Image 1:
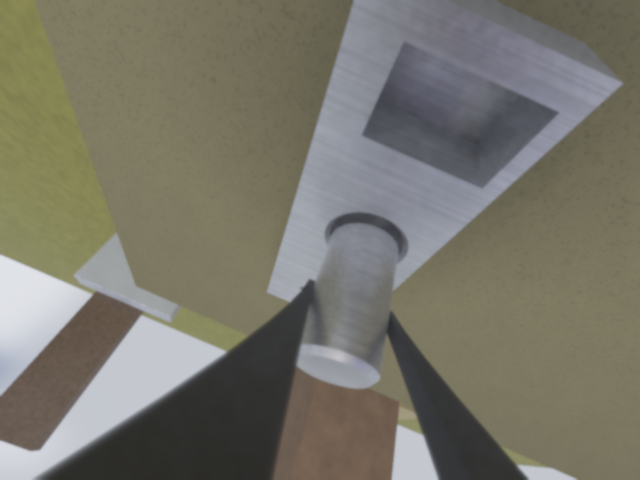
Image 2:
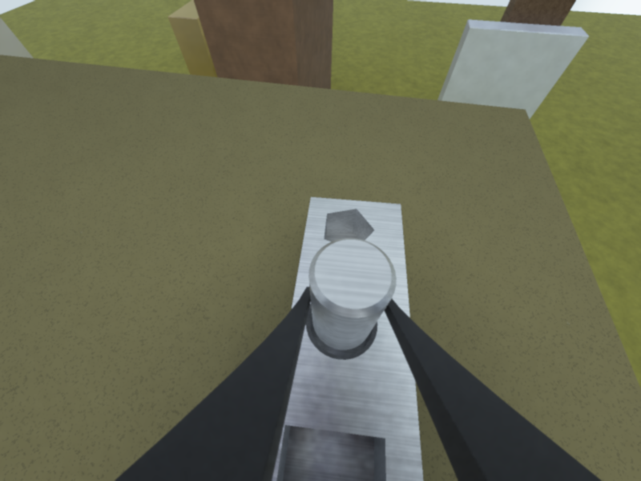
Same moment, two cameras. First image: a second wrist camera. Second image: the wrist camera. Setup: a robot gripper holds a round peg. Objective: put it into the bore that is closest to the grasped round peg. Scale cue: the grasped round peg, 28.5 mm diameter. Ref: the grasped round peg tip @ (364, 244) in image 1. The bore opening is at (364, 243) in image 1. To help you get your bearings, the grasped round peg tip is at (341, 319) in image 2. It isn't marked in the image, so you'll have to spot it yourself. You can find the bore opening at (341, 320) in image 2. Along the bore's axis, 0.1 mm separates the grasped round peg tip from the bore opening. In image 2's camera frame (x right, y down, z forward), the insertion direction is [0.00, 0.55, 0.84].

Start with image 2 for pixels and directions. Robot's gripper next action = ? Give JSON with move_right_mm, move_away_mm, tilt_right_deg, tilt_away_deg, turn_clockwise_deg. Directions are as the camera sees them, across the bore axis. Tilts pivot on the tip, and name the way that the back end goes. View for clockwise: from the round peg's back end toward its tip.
{"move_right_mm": 0.0, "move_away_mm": -0.4, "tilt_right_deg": 0, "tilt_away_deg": 0, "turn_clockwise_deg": 0}
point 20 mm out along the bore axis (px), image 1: (354, 282)
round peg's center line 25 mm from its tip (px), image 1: (351, 294)
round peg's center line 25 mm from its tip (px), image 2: (345, 302)
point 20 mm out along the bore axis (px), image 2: (344, 307)
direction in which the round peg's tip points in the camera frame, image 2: [0.00, 0.55, 0.84]
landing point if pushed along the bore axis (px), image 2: (341, 319)
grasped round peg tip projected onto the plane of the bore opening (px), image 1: (364, 244)
